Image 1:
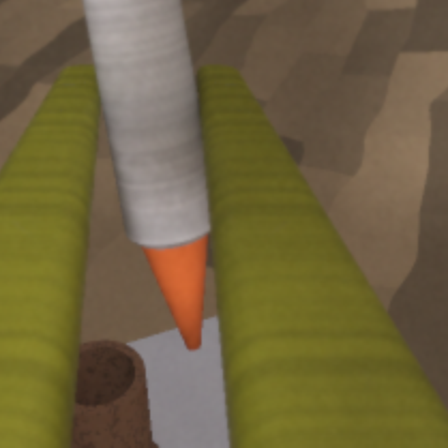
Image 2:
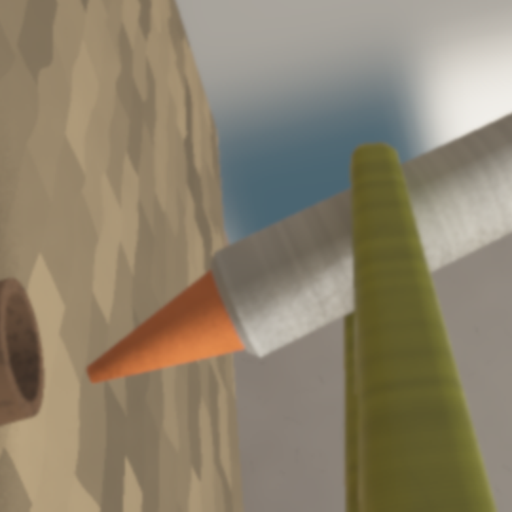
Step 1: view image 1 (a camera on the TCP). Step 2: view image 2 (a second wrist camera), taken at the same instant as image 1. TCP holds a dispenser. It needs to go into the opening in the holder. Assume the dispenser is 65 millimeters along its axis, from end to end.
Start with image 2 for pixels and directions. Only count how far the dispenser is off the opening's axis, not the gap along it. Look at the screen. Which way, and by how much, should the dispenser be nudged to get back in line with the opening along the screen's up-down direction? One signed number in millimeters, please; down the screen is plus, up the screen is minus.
-4.7 mm
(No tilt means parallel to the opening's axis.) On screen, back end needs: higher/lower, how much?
Lower, 11°
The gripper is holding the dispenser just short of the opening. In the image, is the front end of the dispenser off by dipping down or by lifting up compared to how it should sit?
down
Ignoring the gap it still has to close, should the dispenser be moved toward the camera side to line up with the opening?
Yes
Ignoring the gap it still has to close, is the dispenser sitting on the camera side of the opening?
No
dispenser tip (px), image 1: (193, 346)
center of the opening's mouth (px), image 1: (96, 375)
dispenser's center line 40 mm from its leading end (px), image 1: (143, 68)
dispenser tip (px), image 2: (89, 375)
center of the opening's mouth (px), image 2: (23, 345)
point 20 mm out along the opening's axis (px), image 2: (222, 294)
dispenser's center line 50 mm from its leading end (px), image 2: (480, 186)
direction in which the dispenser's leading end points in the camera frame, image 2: [-0.90, 0.40, -0.17]
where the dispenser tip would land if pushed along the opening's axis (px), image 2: (62, 382)
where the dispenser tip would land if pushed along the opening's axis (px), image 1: (195, 364)
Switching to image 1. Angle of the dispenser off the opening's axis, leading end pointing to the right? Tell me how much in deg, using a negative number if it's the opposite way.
4
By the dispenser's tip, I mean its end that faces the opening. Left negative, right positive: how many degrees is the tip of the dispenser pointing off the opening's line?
4°
